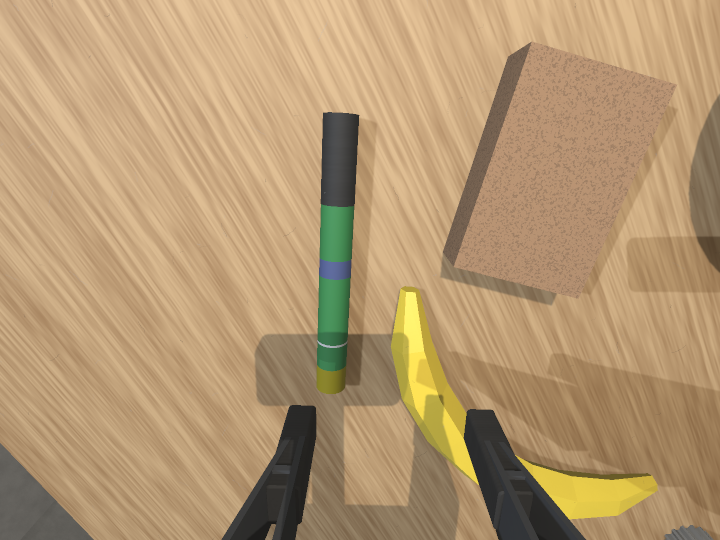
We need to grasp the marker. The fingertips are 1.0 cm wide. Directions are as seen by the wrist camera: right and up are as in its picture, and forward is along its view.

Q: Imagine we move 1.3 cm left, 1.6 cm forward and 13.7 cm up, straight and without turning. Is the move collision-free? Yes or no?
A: Yes

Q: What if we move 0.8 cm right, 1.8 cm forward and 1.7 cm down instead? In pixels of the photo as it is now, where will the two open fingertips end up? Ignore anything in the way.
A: [342, 447] and [471, 450]

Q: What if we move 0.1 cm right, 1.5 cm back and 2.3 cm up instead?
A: [312, 364] and [481, 367]

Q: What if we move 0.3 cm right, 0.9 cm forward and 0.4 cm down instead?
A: [328, 423] and [467, 427]

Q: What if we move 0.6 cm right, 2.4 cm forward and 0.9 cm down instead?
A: [338, 420] and [463, 423]
